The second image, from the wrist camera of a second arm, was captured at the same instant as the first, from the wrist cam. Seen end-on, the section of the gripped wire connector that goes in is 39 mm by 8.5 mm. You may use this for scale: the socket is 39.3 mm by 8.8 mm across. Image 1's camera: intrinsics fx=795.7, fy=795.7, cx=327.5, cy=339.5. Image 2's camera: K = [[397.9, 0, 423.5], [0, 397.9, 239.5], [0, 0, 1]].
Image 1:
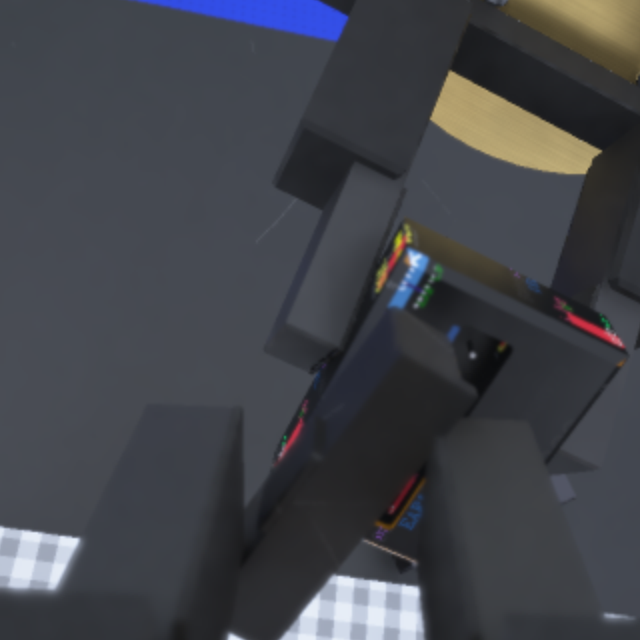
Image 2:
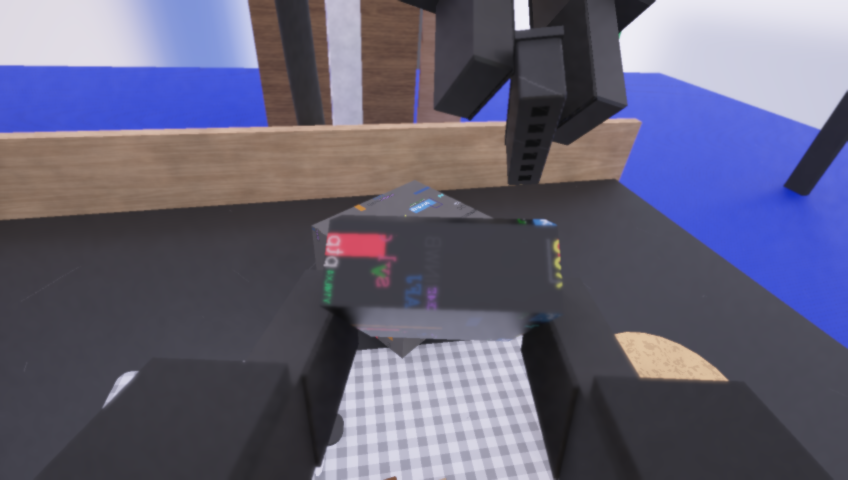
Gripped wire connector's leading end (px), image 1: (332,442)
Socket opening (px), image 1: (424,434)
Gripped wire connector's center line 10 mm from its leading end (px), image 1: (330,490)
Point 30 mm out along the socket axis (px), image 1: (436,568)
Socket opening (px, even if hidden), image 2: (449,257)
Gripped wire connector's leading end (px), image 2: (531,150)
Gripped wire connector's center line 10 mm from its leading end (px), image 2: (528,112)
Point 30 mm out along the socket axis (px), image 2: (451,143)
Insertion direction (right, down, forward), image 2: [-0.04, 0.95, -0.32]
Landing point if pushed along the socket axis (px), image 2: (536,250)
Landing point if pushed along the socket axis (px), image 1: (341,352)

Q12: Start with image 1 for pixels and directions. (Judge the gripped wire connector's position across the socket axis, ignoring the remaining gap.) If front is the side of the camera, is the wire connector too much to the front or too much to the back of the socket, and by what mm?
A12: Too much to the front, 15 mm.

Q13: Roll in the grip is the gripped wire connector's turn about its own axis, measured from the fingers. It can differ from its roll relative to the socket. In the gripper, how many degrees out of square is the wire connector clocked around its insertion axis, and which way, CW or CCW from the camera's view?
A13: 30° CW

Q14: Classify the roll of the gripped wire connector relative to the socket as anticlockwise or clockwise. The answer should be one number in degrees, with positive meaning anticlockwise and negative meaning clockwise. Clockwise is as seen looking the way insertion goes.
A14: -6

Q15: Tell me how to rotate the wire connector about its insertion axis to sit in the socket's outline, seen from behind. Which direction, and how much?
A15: Counterclockwise, 6 degrees

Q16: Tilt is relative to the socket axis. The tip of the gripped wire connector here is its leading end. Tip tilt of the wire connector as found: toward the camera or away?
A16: As found, the tip is tilted 2° away from the camera.

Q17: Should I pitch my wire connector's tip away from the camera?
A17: No.

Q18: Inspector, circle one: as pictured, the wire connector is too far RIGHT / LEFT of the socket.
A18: Left
